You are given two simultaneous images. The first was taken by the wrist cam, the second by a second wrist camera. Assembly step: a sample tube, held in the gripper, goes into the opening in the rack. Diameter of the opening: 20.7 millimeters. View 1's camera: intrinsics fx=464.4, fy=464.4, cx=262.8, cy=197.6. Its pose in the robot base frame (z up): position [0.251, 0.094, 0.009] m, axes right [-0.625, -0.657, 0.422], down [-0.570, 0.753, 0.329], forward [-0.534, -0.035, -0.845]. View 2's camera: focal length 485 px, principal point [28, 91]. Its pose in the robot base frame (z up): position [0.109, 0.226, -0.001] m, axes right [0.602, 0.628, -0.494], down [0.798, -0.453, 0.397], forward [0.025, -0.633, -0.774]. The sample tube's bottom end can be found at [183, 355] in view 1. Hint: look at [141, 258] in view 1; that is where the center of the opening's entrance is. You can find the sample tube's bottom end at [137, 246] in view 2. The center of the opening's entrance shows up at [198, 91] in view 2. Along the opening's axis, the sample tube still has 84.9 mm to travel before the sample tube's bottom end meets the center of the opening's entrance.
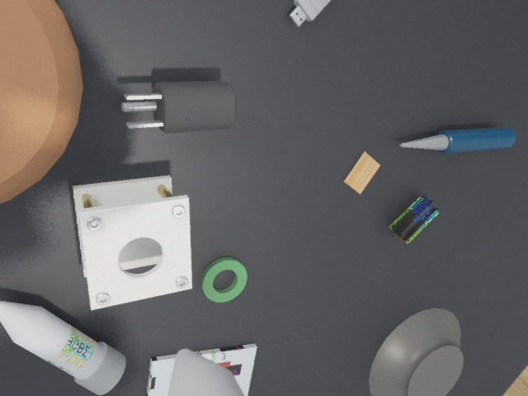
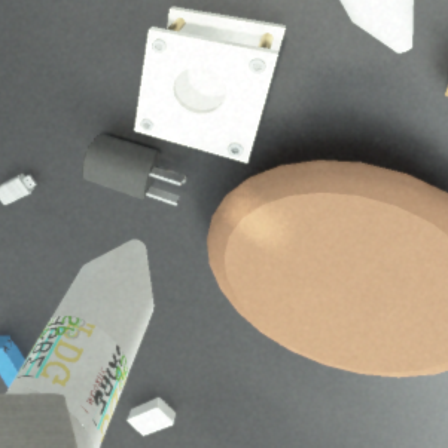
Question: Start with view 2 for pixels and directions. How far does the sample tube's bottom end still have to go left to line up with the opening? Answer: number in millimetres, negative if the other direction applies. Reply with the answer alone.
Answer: 6.0
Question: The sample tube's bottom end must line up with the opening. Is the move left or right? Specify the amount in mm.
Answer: left, 6.0 mm
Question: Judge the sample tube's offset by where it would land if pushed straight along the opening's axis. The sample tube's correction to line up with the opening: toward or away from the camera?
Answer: Toward
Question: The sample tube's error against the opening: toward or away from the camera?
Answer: Away
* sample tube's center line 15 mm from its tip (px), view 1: [198, 389]
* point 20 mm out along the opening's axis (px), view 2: [186, 112]
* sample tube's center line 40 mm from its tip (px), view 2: [77, 366]
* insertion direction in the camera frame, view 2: [0.49, -0.40, 0.77]
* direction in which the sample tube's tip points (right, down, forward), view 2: [0.49, -0.40, 0.77]
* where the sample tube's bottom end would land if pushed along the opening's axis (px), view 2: [203, 114]
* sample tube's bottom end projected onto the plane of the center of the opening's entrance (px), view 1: [131, 240]
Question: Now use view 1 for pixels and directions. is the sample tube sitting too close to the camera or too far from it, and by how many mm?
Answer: too close to the camera, 10.6 mm
